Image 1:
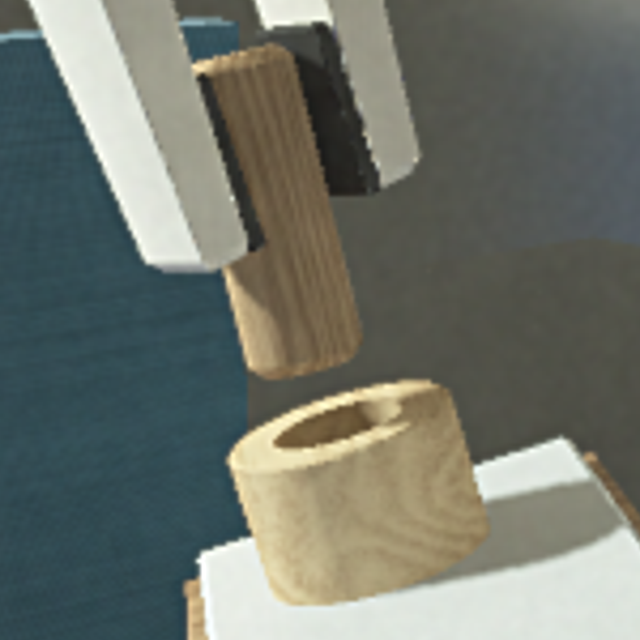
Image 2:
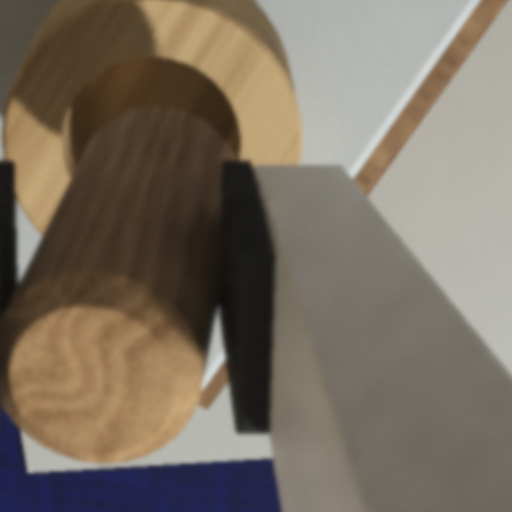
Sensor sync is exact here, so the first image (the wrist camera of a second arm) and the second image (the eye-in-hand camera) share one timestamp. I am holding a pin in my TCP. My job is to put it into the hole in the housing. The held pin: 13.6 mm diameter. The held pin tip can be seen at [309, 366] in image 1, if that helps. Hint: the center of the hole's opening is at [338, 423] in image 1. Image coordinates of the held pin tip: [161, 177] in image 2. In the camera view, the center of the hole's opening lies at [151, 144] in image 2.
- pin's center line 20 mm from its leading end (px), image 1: [267, 198]
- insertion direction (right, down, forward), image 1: [0.28, 0.94, 0.21]
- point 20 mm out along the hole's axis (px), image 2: [143, 219]
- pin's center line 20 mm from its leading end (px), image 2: [128, 273]
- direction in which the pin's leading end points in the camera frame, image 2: [0.14, -0.39, 0.91]
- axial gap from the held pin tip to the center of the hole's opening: 7.5 mm
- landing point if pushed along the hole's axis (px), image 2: [163, 151]
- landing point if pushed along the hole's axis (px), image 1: [328, 426]

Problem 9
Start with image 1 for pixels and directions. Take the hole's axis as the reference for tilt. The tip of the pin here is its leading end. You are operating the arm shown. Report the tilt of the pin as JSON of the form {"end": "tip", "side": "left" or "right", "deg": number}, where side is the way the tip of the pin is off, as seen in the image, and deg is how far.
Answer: {"end": "tip", "side": "left", "deg": 3}

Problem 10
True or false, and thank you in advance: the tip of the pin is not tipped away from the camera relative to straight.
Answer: True

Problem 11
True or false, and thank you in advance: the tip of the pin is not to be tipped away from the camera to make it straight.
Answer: False

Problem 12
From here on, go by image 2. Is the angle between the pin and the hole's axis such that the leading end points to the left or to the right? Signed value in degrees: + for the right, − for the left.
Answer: +5

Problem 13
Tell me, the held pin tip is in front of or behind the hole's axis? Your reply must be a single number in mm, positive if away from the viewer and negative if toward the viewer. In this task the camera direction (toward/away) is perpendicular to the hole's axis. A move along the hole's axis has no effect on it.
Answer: +0.6
